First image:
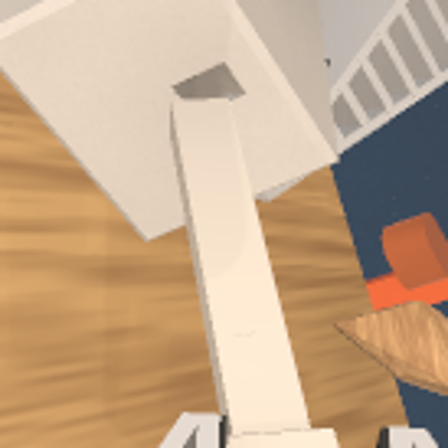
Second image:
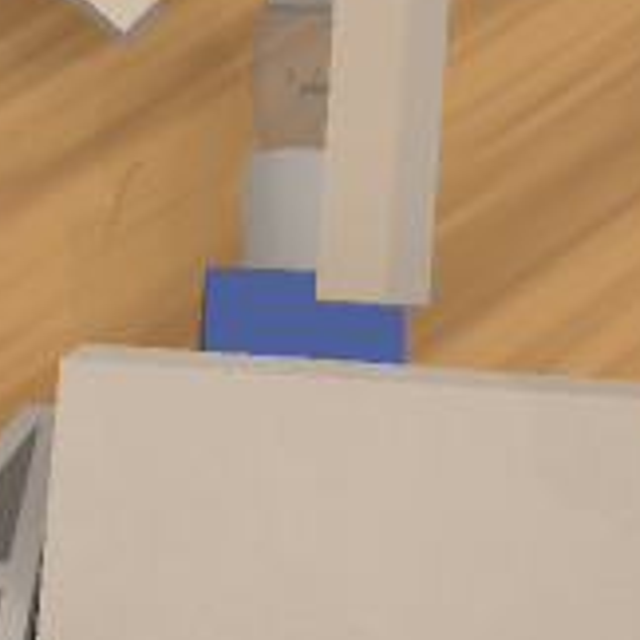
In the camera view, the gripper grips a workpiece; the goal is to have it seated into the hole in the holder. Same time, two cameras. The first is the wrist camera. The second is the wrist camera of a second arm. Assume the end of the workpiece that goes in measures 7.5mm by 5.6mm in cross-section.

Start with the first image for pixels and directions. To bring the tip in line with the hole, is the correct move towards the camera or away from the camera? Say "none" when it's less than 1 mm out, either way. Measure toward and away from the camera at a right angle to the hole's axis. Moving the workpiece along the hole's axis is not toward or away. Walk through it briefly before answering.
The first image: tip at (199, 116), hole at (208, 91)
The second image: tip at (372, 304), hole at (362, 371)
Let g be the gap along the axis, d the offset away from the first image's camera, and s the offset to the right in the first image
s ≈ -1.4 mm
In the first image it looks 3.3 mm out along the axis: 0.61 g + 0.79 d + 0.01 s = 3.3
In the second image it looks 5.1 mm out along the axis: 1.0 g - 0.03 d + 0.07 s = 5.1
Solving: g = 5.2 mm, d = 0.2 mm
Answer: none
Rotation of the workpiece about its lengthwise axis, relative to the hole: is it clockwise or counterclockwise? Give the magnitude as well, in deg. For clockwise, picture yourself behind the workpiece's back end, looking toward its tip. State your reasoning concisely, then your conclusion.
Across its tip, its midline runs from (170, 118) to (227, 115)
Matched to the hole, that would run from (174, 130) to (224, 102)
So it's rolled about 31° clockwise
Answer: Clockwise, 31°
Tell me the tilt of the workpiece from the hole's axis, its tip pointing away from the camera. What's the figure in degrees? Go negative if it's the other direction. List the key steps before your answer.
If it were straight, the workpiece would be seen about 39° from end-on
It's seen about 36° from end-on
Its back end leans 39 - 36 = 3° towards the camera, so its tip points away from the camera
Answer: +3
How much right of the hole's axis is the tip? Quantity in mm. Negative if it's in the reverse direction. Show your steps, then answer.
Tip at (199, 116), hole at (208, 91)
Gap along the axis ≈ 5.2 mm
Pushed straight in, it lands at (198, 91)
Its miss has a component of 10.2 px left
Scale that way ≈ 7.51 px/mm
Offset = 10.2 / 7.51 = 1.4 mm
Answer: -1.4
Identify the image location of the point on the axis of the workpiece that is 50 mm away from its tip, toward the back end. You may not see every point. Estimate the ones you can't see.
(260, 404)
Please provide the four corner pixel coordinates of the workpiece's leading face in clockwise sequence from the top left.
(170, 100), (228, 96), (226, 132), (170, 135)
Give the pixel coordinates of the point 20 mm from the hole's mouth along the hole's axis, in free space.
(211, 192)
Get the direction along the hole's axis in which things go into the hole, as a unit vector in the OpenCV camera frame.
[-0.01, -0.73, 0.69]
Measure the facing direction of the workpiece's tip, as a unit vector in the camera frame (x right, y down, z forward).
[-0.12, -0.68, 0.73]
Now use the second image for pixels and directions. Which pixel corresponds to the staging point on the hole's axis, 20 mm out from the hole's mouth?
(378, 107)
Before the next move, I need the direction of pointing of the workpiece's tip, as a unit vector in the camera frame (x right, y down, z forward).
[-0.06, 1.00, 0.01]
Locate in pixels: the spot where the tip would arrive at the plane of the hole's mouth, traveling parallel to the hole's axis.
(368, 373)
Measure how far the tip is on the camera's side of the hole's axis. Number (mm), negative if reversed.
-1.3
